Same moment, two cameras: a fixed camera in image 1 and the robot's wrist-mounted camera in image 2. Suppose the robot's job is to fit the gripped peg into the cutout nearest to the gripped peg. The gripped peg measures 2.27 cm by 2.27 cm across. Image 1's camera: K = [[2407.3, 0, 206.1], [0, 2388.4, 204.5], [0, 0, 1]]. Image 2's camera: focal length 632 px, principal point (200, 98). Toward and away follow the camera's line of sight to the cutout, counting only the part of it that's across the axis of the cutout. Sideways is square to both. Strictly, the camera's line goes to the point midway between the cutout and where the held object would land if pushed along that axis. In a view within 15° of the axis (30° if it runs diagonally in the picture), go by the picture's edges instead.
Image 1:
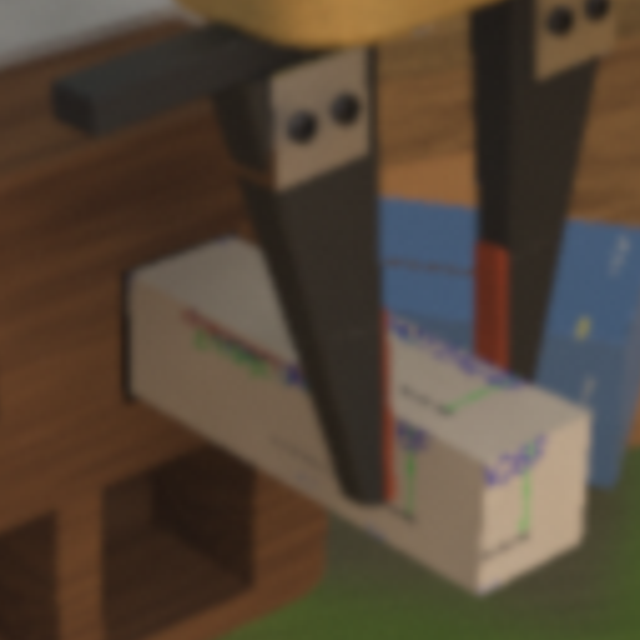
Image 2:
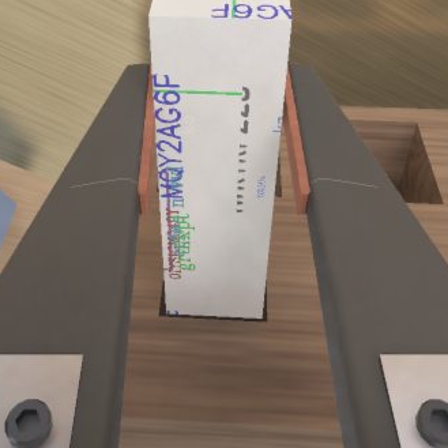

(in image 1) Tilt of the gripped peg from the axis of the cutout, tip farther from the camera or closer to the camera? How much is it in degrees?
0 degrees
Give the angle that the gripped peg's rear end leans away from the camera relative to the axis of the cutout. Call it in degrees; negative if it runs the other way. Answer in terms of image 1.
0
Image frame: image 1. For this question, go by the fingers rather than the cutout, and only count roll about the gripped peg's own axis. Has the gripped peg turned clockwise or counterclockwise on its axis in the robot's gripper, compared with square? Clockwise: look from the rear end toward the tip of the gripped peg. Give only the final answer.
Clockwise
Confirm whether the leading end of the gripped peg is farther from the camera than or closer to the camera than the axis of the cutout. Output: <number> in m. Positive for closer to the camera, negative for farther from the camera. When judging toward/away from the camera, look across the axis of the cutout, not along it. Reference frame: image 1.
+0.001
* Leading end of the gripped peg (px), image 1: (181, 313)
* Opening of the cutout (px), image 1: (180, 317)
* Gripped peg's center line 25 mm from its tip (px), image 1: (279, 366)
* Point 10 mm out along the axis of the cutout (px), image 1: (218, 337)
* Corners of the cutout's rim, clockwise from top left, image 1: (120, 271), (237, 229), (235, 360), (122, 406)
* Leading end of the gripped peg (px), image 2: (215, 276)
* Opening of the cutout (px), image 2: (215, 273)
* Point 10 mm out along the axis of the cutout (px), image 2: (215, 248)
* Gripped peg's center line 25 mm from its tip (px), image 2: (217, 208)
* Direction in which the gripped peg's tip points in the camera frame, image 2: [0.00, 0.79, 0.61]
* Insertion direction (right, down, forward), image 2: [0.00, 0.79, 0.61]
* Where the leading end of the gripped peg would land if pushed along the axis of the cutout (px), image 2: (215, 277)
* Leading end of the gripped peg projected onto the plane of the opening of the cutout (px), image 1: (178, 312)
